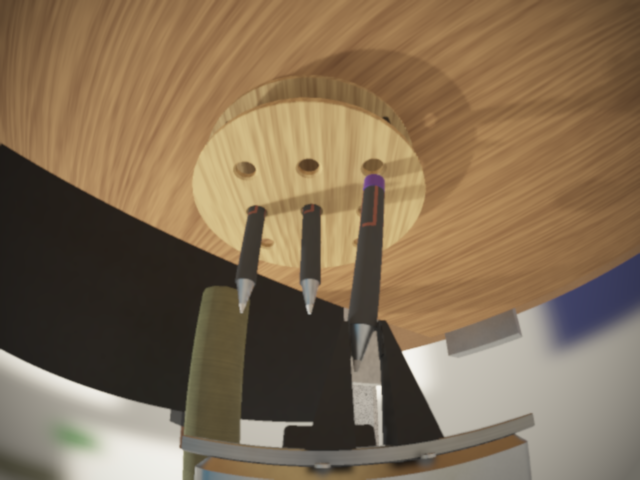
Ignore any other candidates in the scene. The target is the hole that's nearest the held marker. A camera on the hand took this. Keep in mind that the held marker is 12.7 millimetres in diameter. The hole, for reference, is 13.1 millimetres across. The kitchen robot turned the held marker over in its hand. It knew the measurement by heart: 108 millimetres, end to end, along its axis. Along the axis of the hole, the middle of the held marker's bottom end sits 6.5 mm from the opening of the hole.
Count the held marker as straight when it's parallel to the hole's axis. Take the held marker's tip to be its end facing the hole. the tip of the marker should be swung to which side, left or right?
left
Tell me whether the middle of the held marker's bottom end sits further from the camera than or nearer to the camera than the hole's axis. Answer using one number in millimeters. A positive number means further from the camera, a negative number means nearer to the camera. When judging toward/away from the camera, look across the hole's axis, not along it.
4.3
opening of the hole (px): (373, 168)
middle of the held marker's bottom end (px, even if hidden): (374, 180)
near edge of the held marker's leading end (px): (373, 174)
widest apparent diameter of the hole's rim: 22 px
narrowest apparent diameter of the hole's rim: 16 px
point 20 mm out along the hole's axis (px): (378, 191)
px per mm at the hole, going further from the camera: 1.2
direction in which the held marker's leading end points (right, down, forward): [0.17, -0.80, 0.57]
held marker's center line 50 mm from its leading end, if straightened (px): (386, 251)
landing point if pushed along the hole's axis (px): (373, 173)
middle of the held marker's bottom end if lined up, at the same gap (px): (375, 175)
